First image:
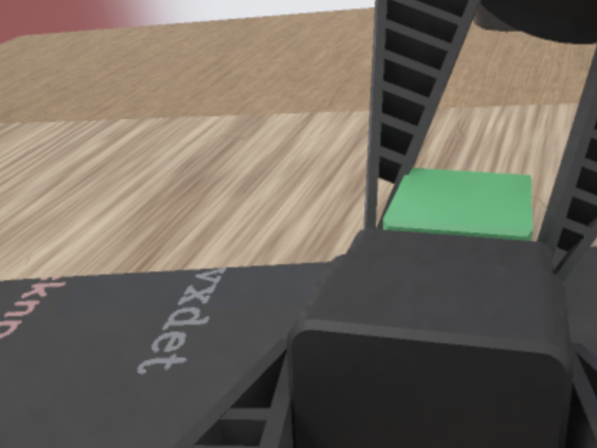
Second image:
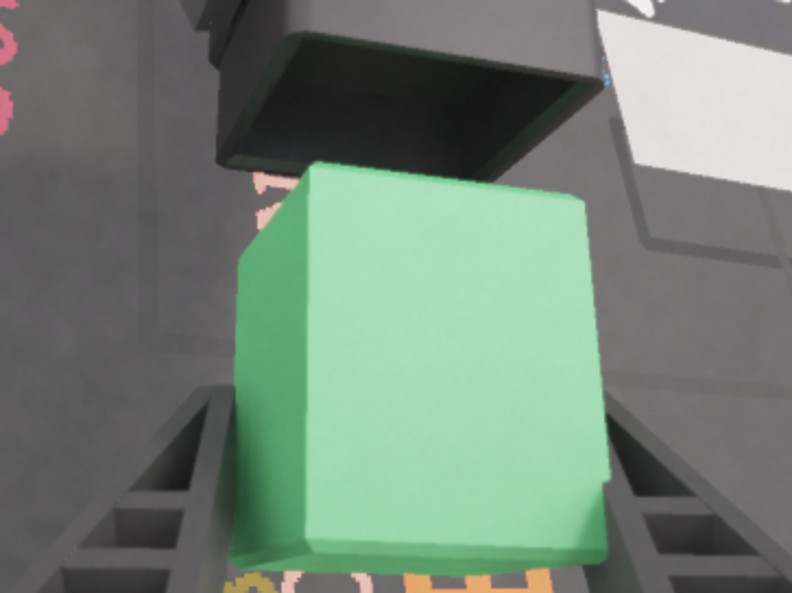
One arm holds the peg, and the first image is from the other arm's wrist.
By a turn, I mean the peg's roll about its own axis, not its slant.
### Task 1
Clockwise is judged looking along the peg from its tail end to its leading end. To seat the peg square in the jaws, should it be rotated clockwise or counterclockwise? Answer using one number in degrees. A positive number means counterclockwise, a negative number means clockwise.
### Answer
19
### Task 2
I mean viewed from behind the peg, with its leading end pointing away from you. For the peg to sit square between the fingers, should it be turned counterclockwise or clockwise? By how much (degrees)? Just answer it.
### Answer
Counterclockwise, 19°
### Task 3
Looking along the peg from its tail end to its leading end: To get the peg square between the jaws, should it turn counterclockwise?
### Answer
Yes
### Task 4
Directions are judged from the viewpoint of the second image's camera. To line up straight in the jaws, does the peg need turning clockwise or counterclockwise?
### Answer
Counterclockwise
